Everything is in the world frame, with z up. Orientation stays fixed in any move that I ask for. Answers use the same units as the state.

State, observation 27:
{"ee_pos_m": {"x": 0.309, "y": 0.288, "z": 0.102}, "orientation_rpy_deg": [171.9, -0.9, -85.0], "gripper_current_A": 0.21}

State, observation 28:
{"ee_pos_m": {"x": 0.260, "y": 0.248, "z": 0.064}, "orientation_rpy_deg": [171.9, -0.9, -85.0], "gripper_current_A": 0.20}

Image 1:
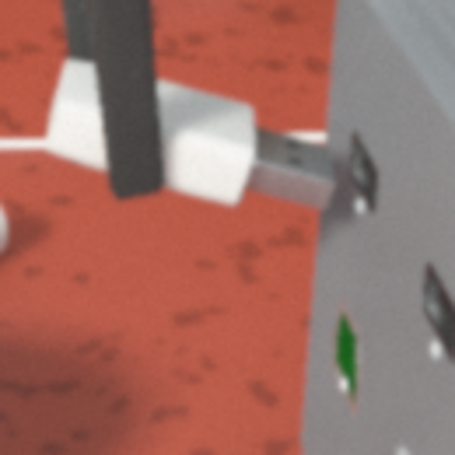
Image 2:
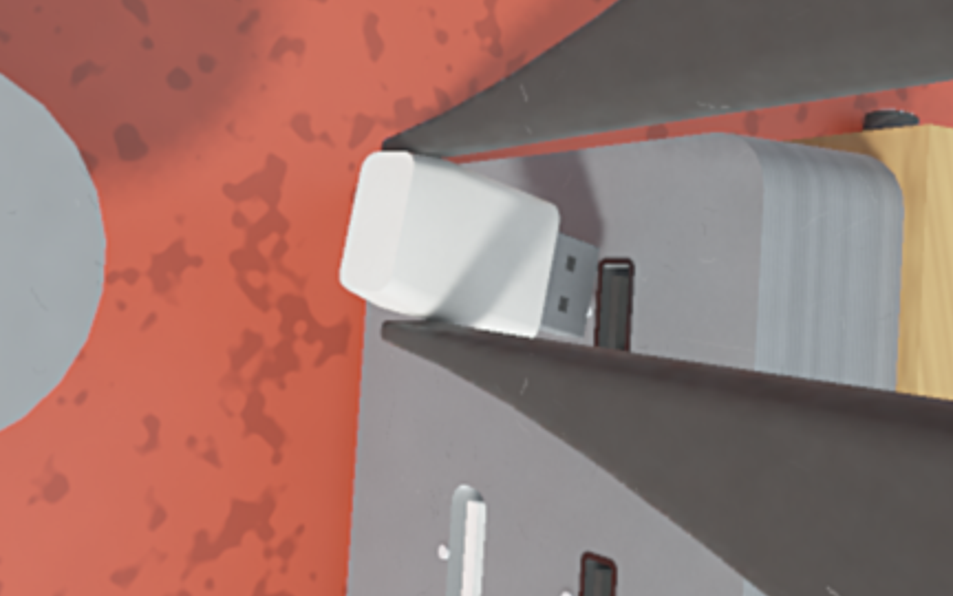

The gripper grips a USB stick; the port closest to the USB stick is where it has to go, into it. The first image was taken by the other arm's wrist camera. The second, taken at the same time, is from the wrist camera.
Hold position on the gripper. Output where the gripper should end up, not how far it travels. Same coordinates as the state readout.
{"x": 0.260, "y": 0.248, "z": 0.064}
